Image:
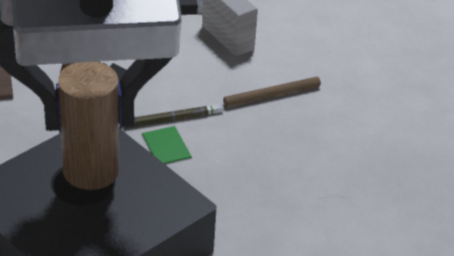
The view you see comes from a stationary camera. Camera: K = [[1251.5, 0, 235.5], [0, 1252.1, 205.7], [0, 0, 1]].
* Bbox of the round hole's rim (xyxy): [52, 162, 113, 203]
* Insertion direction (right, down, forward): [-0.06, 0.71, 0.70]
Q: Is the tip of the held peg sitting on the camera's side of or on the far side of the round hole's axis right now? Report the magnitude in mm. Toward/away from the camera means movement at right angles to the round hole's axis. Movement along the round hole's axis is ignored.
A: Camera's side, 2.7 mm
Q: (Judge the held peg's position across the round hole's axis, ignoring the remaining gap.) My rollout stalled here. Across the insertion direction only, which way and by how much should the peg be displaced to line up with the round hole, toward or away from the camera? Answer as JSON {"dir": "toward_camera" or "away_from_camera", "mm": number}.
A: {"dir": "away_from_camera", "mm": 2.7}
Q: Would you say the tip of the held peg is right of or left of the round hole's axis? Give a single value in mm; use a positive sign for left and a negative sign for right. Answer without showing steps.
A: -4.6
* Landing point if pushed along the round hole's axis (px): (91, 186)
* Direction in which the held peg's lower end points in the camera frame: [-0.06, 0.71, 0.70]
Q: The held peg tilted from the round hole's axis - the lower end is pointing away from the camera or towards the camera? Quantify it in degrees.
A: Away, 1°
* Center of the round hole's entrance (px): (83, 182)
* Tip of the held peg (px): (91, 170)
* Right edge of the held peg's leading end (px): (118, 169)
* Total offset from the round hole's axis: 5.3 mm
